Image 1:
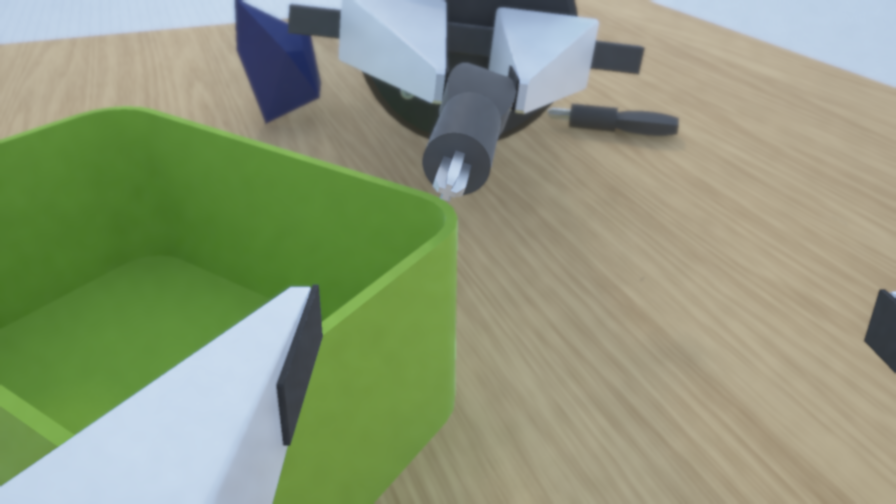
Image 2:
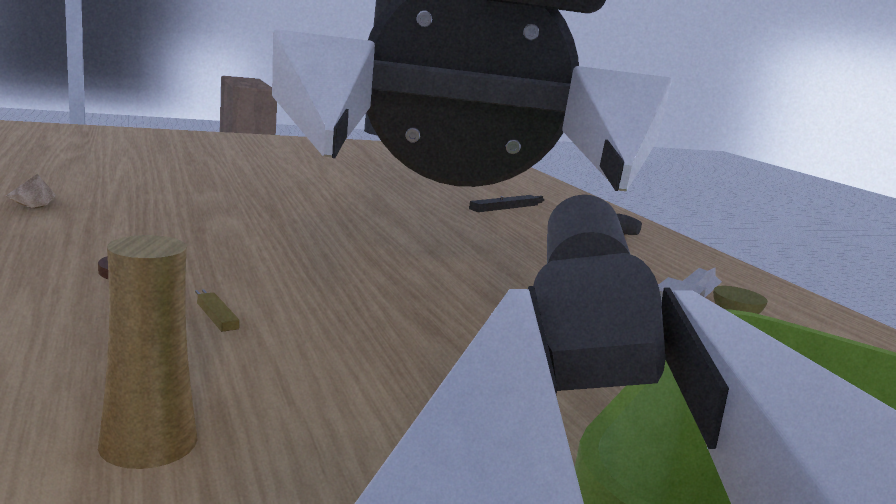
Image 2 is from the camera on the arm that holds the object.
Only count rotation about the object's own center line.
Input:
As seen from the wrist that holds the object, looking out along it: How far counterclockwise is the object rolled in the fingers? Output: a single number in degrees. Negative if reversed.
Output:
10
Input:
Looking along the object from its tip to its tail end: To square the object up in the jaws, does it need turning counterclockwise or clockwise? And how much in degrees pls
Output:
counterclockwise, 10°
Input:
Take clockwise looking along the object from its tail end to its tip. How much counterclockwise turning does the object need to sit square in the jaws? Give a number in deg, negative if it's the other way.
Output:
-10
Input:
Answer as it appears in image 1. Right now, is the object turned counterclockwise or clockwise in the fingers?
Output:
clockwise
